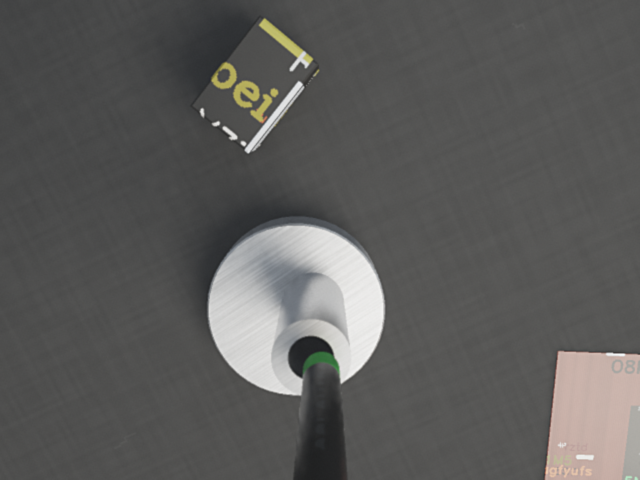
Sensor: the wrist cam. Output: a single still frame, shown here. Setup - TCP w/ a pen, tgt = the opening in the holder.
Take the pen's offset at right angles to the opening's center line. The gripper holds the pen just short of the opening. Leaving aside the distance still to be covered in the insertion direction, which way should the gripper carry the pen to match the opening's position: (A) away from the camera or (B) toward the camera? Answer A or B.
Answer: B
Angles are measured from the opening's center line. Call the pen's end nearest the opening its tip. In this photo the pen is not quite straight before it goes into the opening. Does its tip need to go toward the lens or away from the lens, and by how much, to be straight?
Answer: Toward the lens, 2°
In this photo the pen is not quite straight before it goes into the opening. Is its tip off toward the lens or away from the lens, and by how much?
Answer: Away from the lens, 2°
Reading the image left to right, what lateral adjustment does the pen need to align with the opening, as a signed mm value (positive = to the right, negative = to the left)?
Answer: -2.7 mm
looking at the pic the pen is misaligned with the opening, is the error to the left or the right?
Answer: to the right
